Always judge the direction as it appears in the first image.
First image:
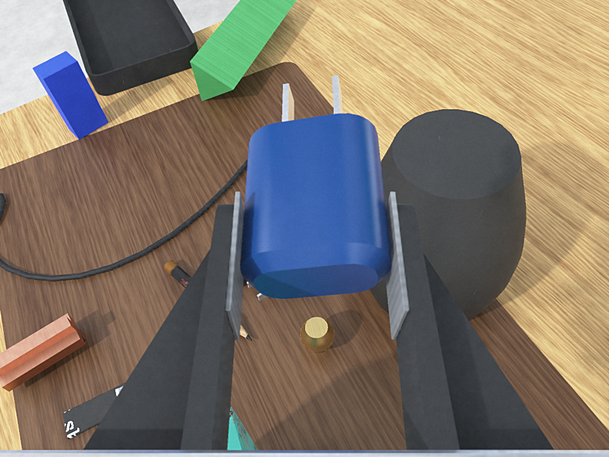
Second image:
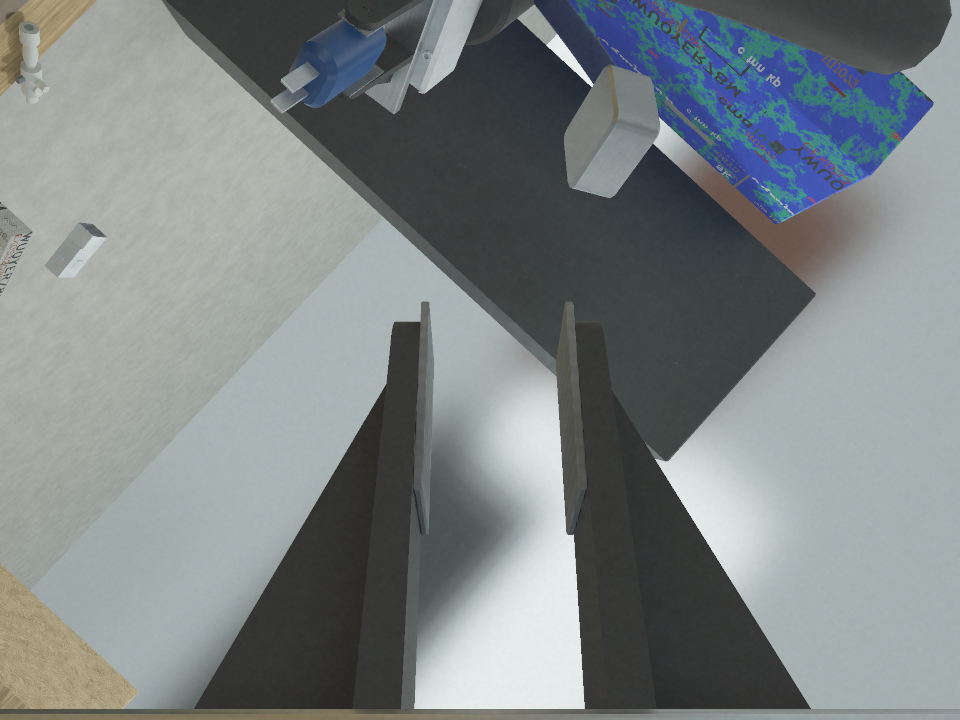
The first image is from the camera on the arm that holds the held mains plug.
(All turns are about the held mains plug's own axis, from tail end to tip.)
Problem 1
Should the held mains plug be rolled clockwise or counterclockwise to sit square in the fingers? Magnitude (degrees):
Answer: Clockwise, 12 degrees

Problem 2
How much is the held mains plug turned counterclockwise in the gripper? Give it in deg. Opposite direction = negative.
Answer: 12

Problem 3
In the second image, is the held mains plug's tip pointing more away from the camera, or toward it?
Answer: Toward
